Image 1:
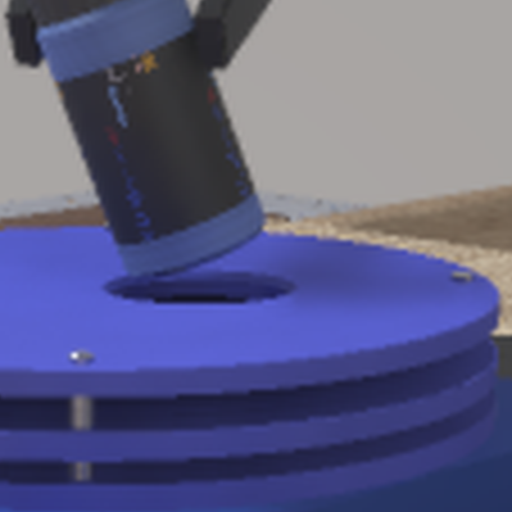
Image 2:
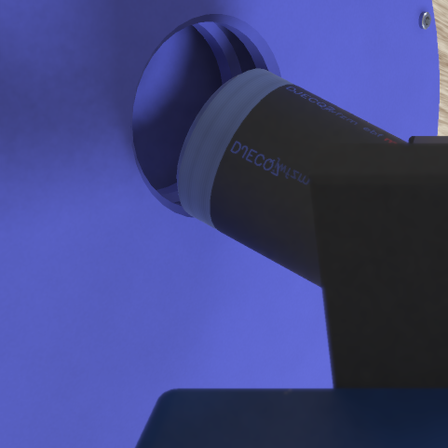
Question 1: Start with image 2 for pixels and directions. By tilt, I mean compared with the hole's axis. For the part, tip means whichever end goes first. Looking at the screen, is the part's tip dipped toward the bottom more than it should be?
No

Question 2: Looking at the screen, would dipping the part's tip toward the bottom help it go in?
Yes

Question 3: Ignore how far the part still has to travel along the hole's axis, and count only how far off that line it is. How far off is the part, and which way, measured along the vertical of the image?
4 mm toward the bottom

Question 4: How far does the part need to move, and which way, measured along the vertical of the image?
4 mm toward the top

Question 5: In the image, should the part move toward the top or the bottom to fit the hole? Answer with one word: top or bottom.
top

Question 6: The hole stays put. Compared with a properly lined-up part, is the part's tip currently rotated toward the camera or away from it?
The tip is rotated 17° toward the camera.

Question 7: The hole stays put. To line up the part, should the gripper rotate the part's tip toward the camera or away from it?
Rotate the tip 17° away from the camera.

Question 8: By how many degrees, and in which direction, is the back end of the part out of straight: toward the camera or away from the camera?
17°, away from the camera

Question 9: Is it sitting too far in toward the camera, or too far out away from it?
Too far in toward the camera

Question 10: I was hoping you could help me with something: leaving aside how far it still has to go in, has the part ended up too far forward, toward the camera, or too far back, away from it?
forward

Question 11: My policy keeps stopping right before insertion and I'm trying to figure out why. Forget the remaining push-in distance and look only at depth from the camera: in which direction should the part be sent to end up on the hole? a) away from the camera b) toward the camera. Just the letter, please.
a
